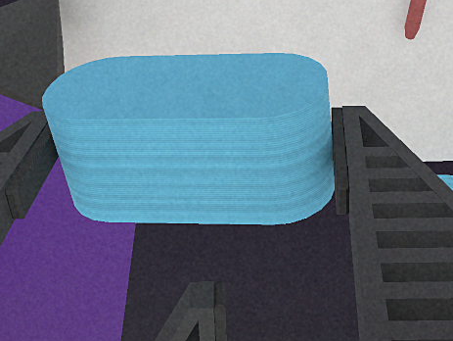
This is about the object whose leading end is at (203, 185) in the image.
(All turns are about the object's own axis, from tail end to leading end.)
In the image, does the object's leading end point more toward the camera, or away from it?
Away
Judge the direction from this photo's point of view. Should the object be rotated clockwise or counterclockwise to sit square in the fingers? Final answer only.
Counterclockwise
